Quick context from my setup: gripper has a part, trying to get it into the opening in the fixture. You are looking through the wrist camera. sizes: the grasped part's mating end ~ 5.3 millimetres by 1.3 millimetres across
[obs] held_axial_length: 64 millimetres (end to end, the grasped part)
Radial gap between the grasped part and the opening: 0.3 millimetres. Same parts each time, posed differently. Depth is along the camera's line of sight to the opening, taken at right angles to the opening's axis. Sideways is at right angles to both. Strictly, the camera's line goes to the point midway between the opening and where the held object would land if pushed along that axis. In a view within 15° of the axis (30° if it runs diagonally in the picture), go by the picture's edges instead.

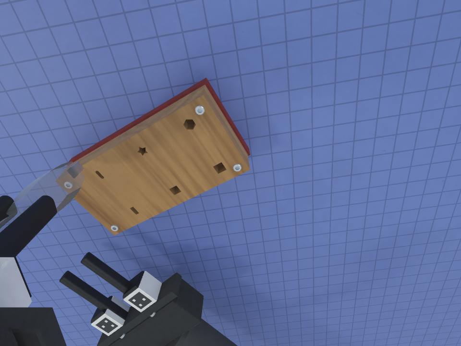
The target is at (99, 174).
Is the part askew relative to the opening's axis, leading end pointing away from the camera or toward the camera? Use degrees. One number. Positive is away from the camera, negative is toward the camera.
+5
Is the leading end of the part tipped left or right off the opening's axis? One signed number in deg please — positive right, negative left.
+6
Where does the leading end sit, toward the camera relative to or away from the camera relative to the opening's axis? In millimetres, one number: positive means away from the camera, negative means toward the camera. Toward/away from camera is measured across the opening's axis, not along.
-4
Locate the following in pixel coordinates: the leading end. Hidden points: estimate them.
(80, 165)

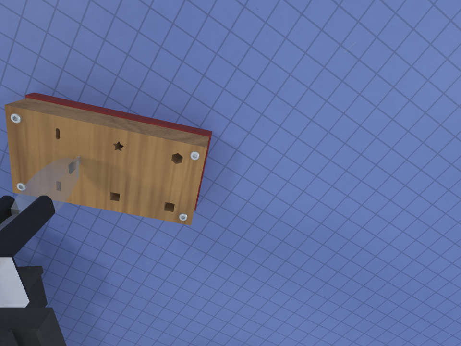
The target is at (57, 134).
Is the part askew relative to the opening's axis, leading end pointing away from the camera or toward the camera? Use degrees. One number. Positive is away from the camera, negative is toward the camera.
-3
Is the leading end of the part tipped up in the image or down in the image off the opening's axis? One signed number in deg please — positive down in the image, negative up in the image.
-4
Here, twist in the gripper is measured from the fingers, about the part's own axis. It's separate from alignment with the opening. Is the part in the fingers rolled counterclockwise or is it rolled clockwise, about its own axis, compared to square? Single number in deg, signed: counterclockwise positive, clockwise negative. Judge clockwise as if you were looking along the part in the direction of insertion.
-14
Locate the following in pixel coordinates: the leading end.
(79, 160)

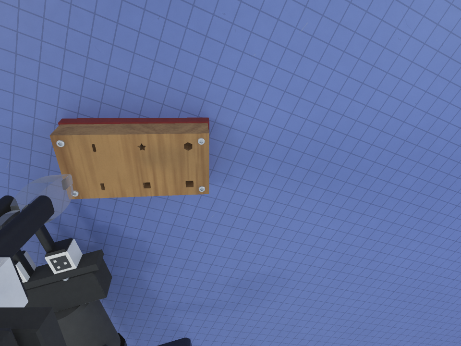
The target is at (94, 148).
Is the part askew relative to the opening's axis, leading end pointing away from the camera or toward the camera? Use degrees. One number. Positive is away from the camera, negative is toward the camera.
+14
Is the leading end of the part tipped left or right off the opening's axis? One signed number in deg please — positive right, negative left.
+9
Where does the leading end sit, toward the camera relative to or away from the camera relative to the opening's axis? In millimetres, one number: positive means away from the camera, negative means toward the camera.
0
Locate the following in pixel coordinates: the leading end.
(71, 179)

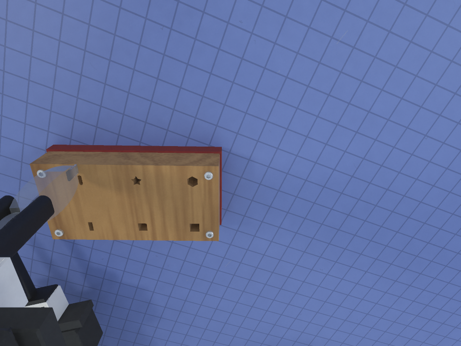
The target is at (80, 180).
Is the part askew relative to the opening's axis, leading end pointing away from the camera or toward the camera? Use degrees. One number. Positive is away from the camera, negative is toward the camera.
+4
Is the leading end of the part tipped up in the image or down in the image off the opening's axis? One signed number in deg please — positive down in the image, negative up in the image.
0
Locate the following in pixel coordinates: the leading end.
(76, 168)

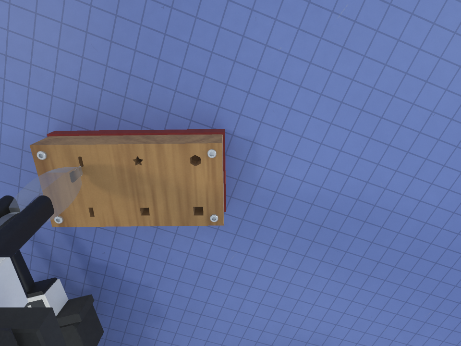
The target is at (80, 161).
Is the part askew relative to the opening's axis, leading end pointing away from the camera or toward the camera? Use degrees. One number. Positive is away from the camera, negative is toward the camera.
0
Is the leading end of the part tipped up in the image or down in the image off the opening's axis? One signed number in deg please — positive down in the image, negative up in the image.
0
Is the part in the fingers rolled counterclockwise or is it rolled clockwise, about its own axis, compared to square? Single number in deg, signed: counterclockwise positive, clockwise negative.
0
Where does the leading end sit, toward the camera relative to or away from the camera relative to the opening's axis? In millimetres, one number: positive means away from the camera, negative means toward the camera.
+3
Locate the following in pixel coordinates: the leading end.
(81, 170)

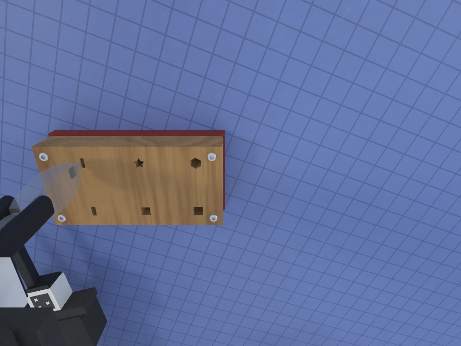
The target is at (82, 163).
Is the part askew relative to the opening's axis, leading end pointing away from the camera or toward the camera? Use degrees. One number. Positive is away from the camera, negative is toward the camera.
0
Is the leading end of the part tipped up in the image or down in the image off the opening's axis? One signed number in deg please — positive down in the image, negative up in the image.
0
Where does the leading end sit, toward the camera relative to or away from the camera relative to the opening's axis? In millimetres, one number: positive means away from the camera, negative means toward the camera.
0
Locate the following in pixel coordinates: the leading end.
(80, 165)

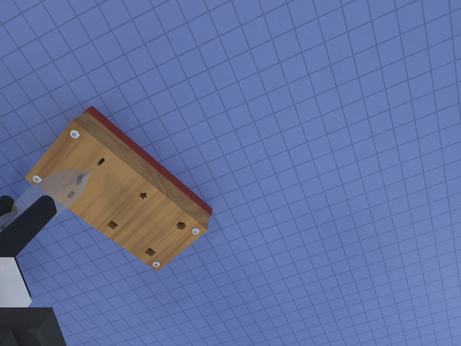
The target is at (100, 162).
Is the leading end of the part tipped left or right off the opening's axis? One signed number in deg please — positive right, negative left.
+8
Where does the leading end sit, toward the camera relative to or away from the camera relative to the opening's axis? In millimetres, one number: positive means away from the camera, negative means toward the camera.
+3
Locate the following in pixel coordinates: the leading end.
(89, 173)

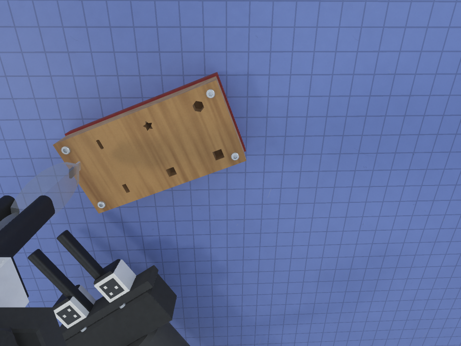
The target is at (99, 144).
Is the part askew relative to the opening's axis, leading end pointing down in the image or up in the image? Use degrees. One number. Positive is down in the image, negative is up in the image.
-1
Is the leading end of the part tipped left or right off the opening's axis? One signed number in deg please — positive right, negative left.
+2
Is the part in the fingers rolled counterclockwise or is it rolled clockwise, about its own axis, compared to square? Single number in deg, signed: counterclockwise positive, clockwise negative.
-12
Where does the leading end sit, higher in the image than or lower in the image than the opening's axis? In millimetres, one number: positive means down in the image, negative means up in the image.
+6
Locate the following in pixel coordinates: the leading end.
(79, 165)
